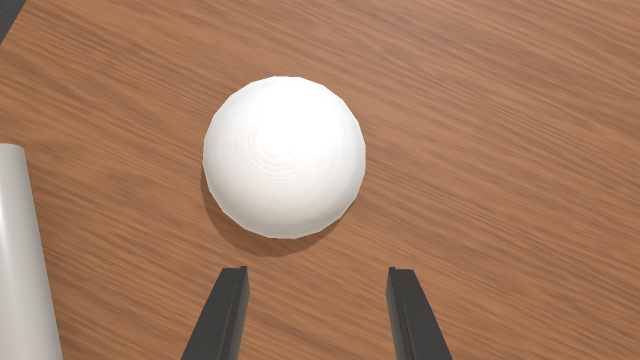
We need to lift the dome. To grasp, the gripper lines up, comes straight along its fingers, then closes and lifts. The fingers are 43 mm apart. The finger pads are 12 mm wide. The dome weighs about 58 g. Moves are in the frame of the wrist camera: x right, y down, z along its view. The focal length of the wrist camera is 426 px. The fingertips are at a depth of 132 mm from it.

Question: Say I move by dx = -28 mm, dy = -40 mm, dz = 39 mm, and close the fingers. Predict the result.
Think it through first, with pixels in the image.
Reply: Open fingertips: (196, 158) and (303, 158)
Their height above the table: 20 mm
Way in: a finger hits the dome at (302, 193).
Answer: A finger hits the dome on the way in.

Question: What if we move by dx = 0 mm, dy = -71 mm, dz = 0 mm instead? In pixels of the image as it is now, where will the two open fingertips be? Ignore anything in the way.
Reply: (248, 50) and (386, 51)

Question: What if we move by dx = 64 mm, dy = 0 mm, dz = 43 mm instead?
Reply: (421, 254) and (525, 255)

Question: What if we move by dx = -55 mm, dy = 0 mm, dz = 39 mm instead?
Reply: (128, 256) and (235, 257)

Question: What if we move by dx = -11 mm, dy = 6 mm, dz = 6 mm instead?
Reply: (217, 294) and (350, 295)

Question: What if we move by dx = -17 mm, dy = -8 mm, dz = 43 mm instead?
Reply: (225, 234) and (329, 235)

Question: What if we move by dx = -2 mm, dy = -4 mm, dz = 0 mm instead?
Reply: (243, 264) and (381, 265)
